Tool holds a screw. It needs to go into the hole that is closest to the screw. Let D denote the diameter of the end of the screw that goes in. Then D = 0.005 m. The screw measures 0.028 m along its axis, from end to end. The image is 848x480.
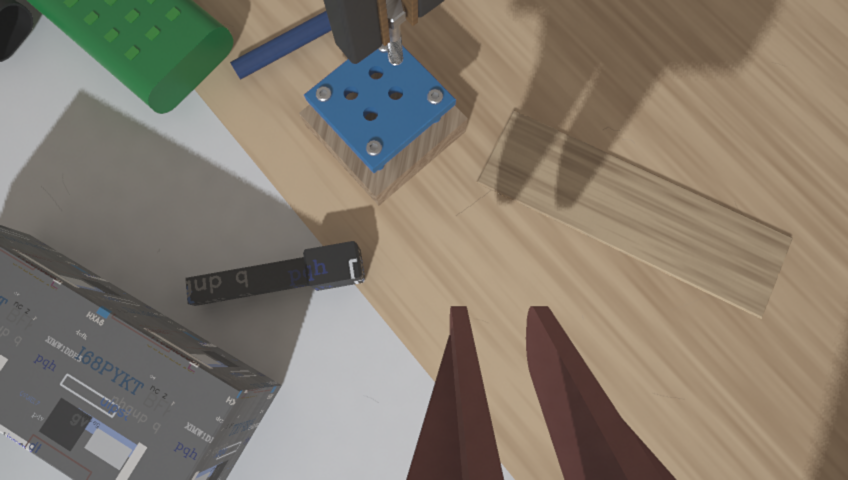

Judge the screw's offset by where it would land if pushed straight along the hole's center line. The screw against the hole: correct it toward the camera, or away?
toward the camera
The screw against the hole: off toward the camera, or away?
away
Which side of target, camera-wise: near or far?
Far.
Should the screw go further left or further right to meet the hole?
left
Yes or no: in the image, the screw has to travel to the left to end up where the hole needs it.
Yes
